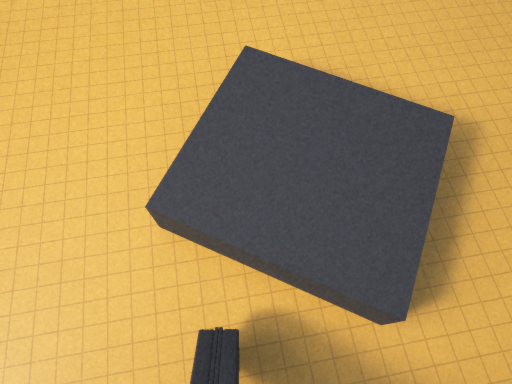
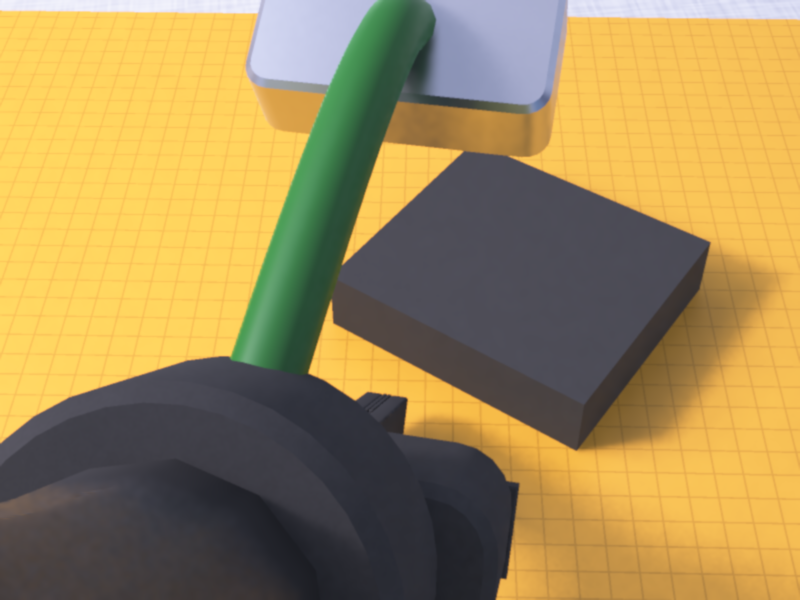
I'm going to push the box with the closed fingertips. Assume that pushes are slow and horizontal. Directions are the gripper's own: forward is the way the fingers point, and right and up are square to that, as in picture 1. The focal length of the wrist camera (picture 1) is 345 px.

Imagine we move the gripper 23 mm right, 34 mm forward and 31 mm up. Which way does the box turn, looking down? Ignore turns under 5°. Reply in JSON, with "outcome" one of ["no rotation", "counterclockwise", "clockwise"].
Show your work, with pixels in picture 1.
The push goes from [219, 344] to [278, 221].
In picture 1, it goes mostly up.
The center of mass is at [306, 171].
The push's line passes through the center of mass.
Pushing up, through the center of mass, slides it with almost no turn.
Answer: {"outcome": "no rotation"}

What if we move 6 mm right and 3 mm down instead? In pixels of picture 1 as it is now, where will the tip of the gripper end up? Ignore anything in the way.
[236, 350]
